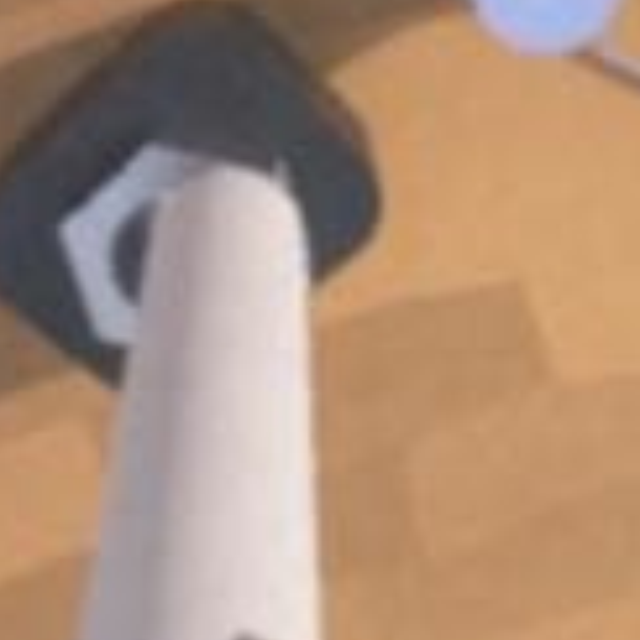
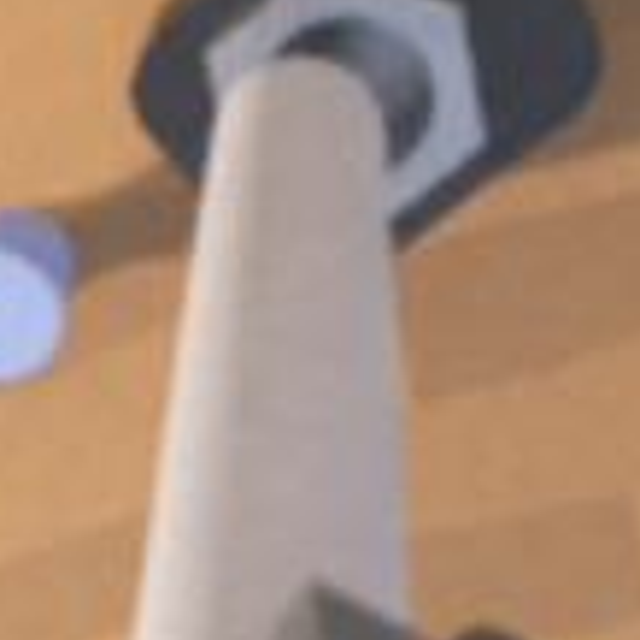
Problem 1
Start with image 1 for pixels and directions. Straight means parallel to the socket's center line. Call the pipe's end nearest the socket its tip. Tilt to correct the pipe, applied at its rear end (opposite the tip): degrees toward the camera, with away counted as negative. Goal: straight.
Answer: -2°
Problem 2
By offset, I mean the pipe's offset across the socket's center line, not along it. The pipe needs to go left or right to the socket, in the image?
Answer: Left
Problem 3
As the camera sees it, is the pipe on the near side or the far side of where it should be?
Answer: the near side
